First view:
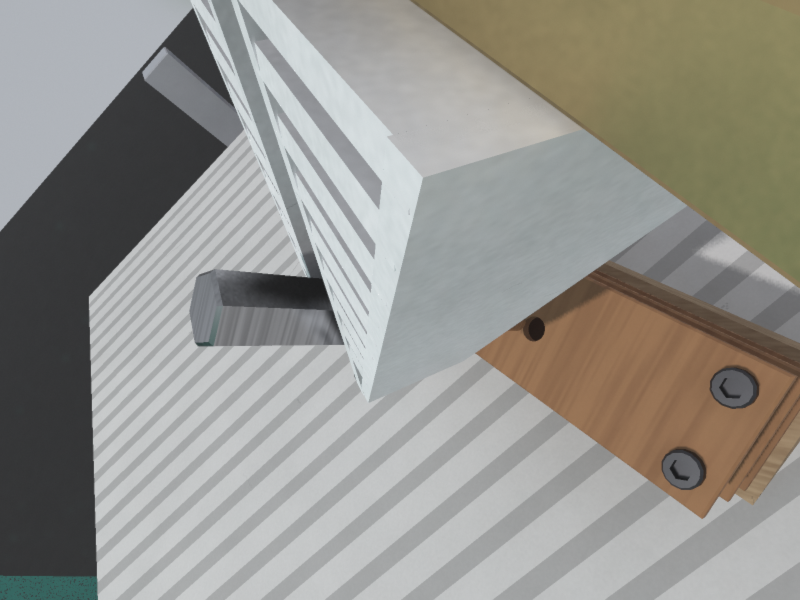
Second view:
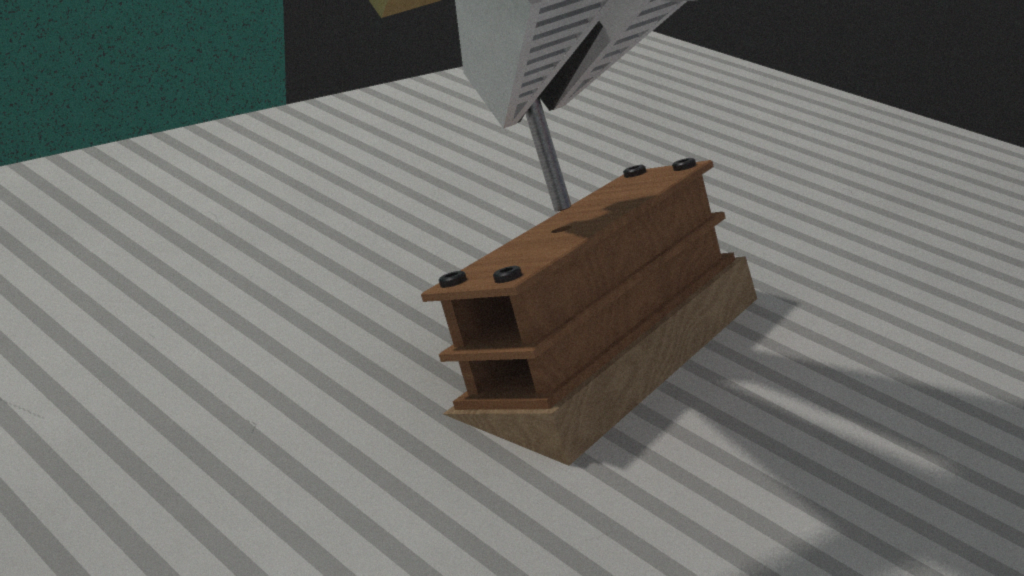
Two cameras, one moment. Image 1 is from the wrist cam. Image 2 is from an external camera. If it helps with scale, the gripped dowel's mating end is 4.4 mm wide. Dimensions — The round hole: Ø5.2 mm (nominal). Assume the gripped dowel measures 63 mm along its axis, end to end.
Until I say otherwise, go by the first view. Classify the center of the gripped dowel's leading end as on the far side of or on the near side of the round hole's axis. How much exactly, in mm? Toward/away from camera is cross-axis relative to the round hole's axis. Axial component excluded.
Far side, 1.1 mm

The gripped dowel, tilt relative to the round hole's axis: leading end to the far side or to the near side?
Near side

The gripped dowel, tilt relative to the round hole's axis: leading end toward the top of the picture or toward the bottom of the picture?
Up
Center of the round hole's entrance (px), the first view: (533, 328)
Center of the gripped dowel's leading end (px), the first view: (517, 320)
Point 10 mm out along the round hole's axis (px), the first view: (505, 326)
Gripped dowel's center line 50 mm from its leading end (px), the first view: (298, 312)
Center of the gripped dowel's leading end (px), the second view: (563, 209)
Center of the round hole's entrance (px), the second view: (561, 229)
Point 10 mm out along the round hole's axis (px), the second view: (550, 189)
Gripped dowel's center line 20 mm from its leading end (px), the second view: (539, 129)
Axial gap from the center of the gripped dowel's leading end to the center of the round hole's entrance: 4.6 mm
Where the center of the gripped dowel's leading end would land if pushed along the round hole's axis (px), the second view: (567, 227)
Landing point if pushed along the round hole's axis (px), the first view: (529, 321)
